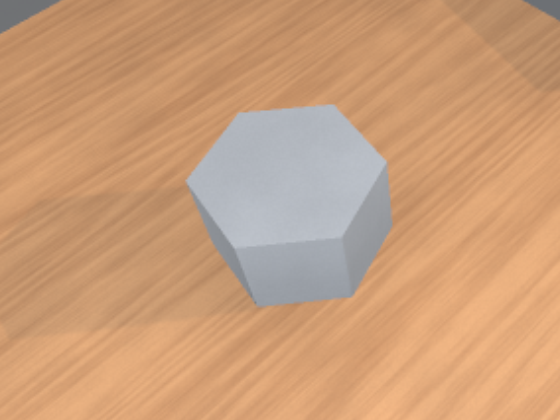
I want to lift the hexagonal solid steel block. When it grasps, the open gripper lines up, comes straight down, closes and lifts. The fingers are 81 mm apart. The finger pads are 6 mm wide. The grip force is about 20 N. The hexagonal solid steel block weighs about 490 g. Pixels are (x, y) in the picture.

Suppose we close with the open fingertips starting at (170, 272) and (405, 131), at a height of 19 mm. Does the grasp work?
Yes
